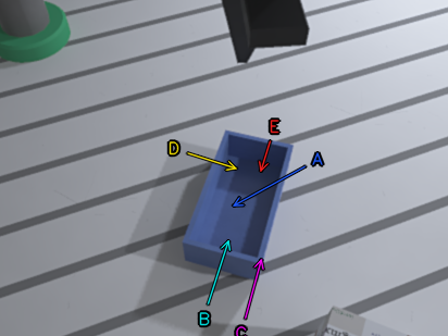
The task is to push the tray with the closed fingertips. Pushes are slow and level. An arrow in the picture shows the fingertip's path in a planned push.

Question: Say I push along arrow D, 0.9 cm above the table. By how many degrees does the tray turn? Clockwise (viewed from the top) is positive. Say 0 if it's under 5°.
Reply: 20
